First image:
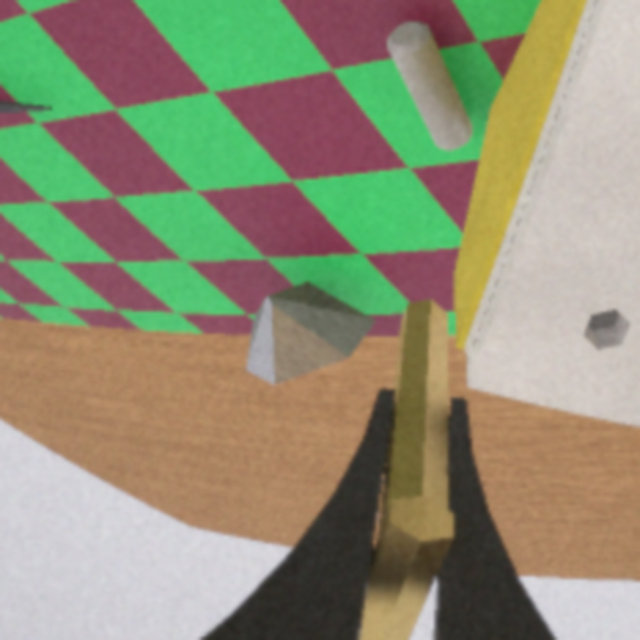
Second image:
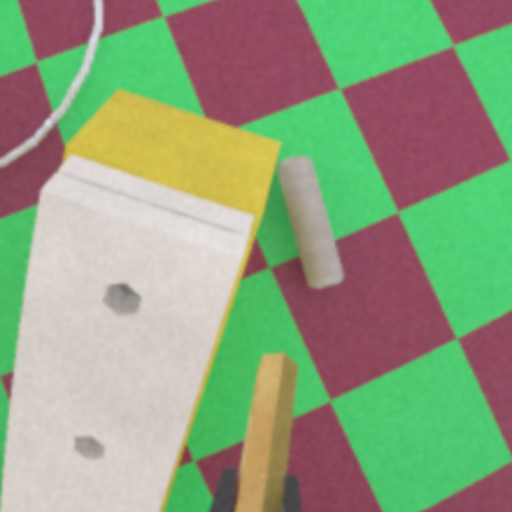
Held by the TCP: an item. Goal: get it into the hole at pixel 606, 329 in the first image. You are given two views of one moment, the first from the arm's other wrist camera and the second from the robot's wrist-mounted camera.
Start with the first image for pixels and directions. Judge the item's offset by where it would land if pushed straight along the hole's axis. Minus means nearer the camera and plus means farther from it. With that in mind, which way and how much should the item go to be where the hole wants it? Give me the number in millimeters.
+11.9 mm
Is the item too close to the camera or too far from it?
Too close
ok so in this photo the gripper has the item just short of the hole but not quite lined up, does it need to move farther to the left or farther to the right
farther to the right
